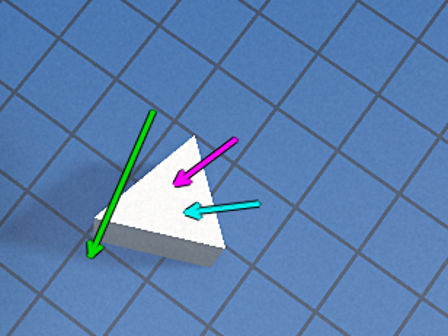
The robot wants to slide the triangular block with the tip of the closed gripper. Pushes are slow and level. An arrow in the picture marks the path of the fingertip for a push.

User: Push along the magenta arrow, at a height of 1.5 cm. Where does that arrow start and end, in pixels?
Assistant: From [235, 139] to [176, 183]

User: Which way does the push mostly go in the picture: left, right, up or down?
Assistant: left

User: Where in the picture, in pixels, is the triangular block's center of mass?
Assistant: [166, 212]

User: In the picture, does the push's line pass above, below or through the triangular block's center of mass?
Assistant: Above it

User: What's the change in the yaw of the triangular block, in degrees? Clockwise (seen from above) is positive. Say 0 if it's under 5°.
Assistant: -30
